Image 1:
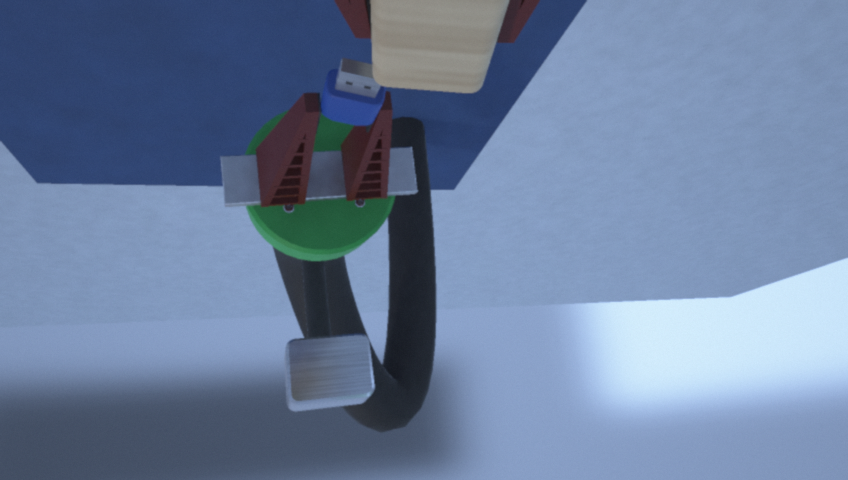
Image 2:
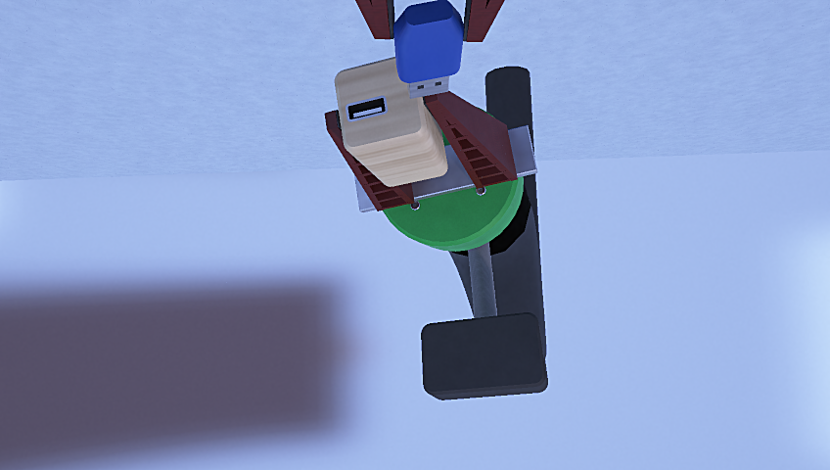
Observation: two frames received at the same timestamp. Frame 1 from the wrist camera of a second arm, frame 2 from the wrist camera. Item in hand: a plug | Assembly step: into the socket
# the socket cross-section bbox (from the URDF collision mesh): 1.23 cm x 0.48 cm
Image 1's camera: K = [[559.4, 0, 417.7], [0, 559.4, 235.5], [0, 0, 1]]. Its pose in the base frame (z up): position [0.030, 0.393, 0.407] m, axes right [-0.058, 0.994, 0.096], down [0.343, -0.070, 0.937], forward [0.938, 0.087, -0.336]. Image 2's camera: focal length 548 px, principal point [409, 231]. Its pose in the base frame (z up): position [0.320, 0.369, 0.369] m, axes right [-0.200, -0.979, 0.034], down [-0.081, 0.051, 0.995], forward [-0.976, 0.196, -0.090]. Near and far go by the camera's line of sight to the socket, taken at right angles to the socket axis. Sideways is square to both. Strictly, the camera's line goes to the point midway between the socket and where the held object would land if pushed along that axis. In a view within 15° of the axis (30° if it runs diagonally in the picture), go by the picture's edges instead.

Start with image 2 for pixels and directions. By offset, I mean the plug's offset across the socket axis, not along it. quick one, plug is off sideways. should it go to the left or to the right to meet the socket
to the left
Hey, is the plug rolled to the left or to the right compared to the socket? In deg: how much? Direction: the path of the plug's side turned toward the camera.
right, 3°
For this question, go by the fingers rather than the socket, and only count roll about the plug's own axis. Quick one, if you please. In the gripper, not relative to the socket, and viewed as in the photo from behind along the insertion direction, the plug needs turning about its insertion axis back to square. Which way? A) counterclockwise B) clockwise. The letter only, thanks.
B
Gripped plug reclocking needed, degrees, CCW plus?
-14°
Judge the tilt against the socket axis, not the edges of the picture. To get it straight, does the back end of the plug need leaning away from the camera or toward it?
Toward the camera
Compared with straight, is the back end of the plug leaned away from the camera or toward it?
Away from the camera
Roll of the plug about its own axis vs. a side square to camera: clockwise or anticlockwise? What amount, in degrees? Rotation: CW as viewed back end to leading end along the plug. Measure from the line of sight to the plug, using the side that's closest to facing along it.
anticlockwise, 13°
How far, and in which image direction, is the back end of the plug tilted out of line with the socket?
13° to the right
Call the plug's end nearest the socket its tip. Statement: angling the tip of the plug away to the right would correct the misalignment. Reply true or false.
true
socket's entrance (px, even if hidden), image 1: [445, 49]
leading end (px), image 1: [362, 69]
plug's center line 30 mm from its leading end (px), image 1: [347, 109]
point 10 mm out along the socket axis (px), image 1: [441, 71]
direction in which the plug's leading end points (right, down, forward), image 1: [0.25, -0.15, -0.96]
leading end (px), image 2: [427, 89]
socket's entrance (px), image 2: [366, 108]
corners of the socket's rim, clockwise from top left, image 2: [347, 106], [383, 97], [385, 111], [349, 120]
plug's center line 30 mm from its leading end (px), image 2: [428, 25]
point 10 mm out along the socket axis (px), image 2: [357, 97]
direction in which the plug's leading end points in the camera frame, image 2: [0.02, 0.29, 0.96]
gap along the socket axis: 8.6 mm
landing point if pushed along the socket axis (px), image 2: [432, 99]
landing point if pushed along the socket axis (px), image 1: [361, 50]
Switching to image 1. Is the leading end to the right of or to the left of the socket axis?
left
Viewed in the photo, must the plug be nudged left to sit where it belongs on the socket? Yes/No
No
